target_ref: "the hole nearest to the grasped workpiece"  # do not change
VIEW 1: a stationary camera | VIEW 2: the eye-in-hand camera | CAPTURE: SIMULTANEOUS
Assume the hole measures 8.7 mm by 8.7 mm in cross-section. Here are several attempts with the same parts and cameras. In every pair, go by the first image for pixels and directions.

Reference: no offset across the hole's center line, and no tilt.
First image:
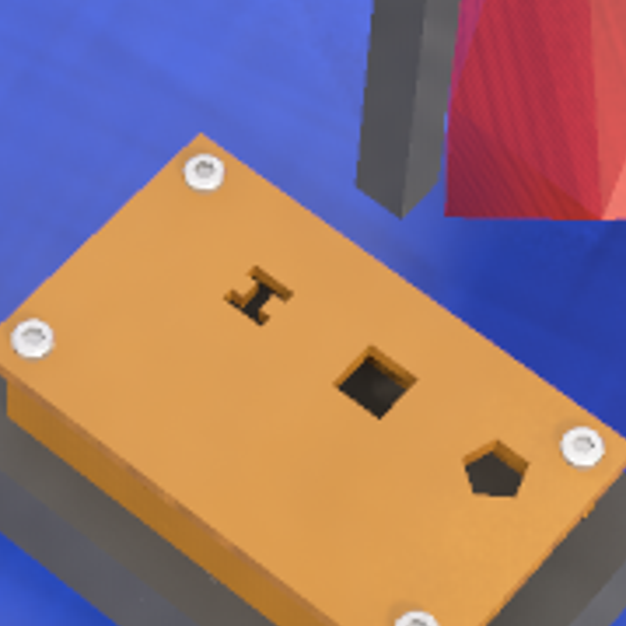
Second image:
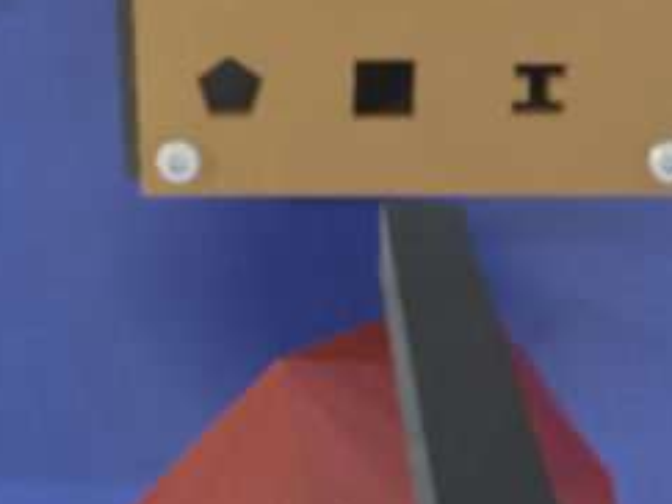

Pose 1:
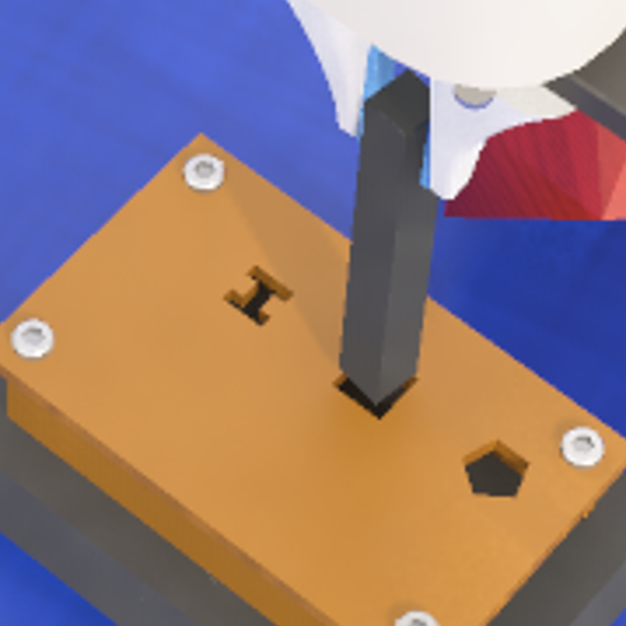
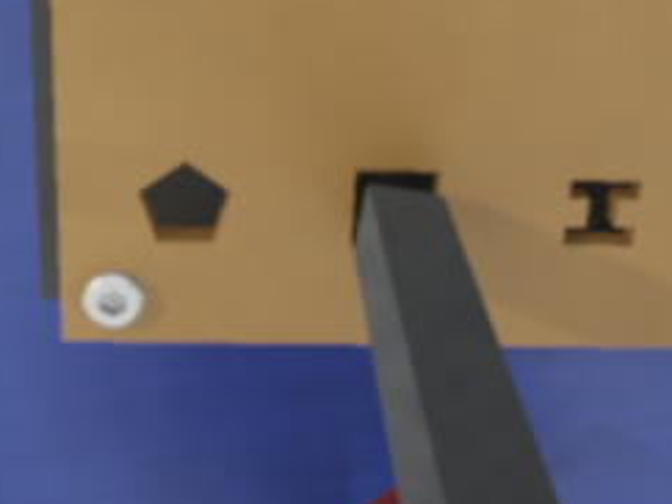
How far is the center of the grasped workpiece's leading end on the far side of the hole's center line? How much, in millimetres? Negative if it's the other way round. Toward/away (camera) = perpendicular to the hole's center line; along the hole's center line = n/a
0

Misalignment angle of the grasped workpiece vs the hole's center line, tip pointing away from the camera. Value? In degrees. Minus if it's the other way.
0

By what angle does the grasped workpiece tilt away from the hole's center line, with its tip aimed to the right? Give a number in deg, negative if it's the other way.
0

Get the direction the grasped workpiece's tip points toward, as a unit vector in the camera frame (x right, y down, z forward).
[-0.06, 0.65, 0.75]

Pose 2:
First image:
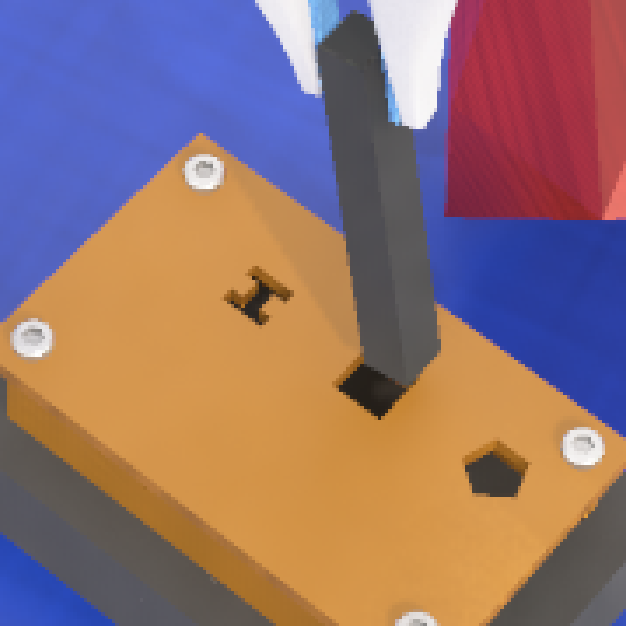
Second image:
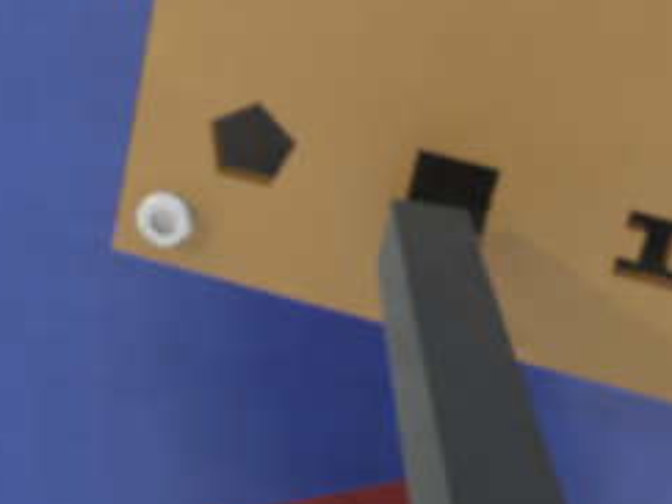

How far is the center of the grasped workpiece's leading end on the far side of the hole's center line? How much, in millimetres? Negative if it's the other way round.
2

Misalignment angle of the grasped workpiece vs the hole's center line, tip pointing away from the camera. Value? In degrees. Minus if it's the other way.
-6

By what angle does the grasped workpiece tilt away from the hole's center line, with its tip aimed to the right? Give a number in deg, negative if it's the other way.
9

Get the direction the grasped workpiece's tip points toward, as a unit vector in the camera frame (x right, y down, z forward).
[0.09, 0.74, 0.67]

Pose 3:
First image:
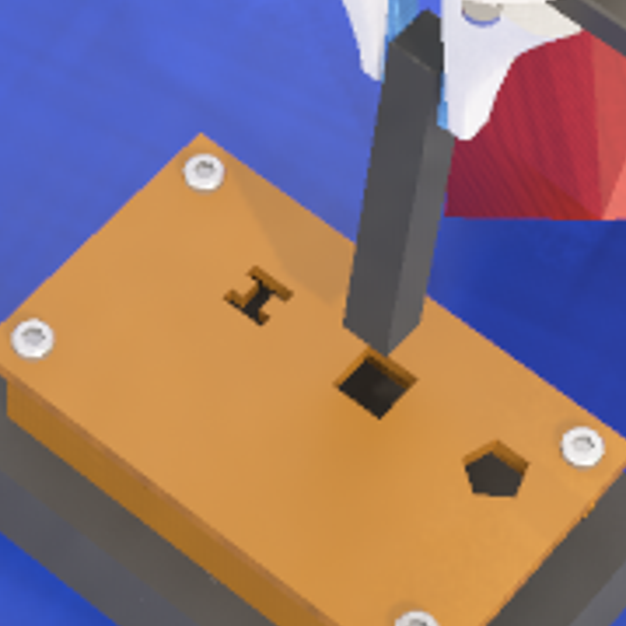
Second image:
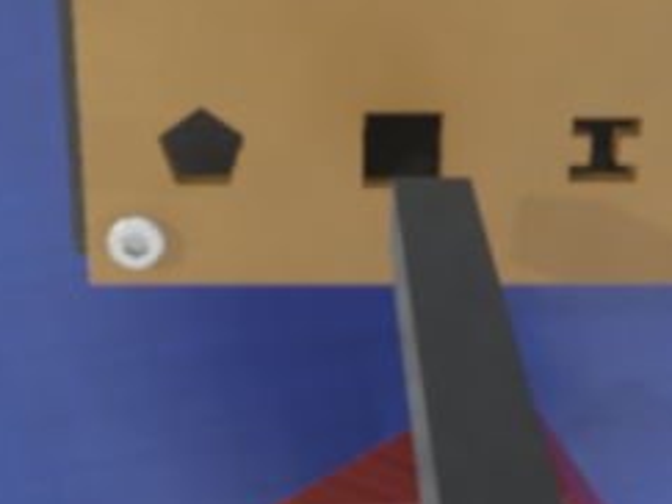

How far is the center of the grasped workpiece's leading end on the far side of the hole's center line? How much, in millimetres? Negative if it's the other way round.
3

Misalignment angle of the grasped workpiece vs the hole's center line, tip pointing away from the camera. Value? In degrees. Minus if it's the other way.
-2

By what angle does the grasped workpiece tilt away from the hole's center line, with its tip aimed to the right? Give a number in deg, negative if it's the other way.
-2

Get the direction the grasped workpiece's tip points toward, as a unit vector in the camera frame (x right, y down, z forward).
[-0.10, 0.67, 0.74]
